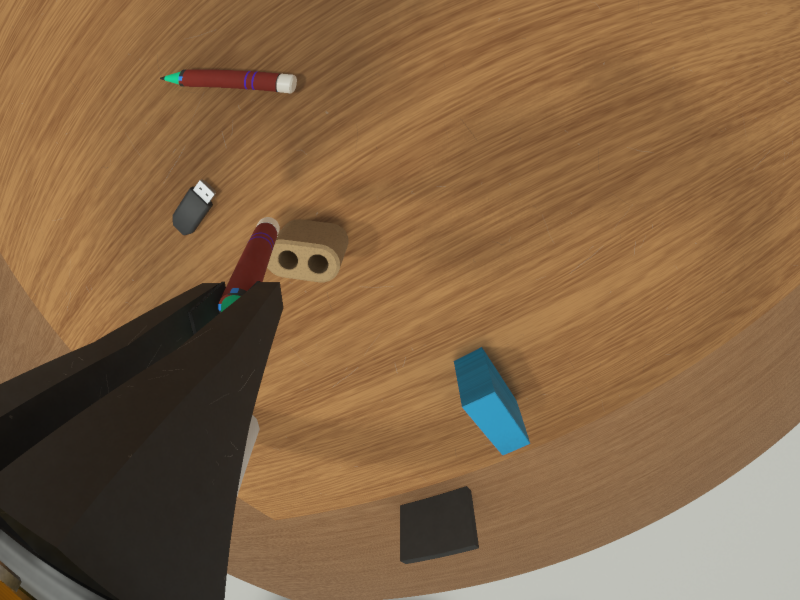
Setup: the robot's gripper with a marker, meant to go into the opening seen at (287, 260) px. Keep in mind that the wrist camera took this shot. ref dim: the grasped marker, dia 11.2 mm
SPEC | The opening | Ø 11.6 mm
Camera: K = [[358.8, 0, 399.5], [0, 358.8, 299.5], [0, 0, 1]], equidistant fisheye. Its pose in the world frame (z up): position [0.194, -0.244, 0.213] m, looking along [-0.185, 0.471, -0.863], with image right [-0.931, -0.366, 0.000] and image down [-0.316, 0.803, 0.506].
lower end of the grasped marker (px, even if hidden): (268,227)
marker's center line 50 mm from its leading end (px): (249,272)
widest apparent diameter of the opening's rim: 21 px
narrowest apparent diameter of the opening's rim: 18 px
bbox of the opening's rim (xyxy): [278, 250, 297, 269]
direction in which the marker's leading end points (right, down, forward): [-0.19, -0.50, 0.84]
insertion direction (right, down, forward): [0.00, -0.51, 0.86]
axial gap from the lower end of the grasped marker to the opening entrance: 17 mm
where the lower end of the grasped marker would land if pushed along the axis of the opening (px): (279,216)
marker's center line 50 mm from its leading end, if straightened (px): (225,273)
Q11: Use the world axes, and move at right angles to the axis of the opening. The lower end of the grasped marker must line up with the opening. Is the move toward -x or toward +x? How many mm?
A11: -x, 11 mm
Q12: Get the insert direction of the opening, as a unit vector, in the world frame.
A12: [0.00, 0.00, -1.00]
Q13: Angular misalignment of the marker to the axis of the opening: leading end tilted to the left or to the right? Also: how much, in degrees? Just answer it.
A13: left, 11 deg
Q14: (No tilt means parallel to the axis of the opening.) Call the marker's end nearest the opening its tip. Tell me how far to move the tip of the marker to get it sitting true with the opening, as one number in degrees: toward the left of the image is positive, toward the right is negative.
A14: -11°
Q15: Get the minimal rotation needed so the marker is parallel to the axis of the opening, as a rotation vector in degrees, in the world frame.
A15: [-4, 10, 0]
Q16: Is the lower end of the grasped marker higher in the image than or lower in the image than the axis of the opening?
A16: higher
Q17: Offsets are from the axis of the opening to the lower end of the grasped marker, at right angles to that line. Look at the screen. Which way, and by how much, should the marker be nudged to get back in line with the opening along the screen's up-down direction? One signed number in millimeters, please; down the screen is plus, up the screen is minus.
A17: +25 mm
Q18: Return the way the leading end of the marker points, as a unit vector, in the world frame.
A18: [0.18, 0.06, -0.98]
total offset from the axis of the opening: 25 mm
